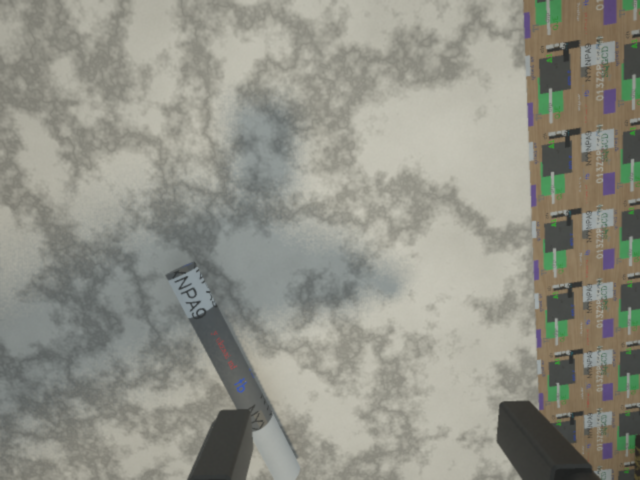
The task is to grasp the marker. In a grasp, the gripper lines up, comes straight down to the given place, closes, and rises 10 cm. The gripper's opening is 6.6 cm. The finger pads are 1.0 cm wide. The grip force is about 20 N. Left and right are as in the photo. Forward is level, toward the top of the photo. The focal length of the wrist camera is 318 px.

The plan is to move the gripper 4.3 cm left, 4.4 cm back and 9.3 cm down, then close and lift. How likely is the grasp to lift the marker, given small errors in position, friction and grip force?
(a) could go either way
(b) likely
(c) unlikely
b

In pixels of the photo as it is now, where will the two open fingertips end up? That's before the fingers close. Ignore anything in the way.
[214, 372] and [327, 368]

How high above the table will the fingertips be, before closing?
0.4 cm

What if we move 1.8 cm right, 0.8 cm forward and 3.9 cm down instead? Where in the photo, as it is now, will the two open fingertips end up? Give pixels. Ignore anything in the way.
[318, 335] and [489, 329]
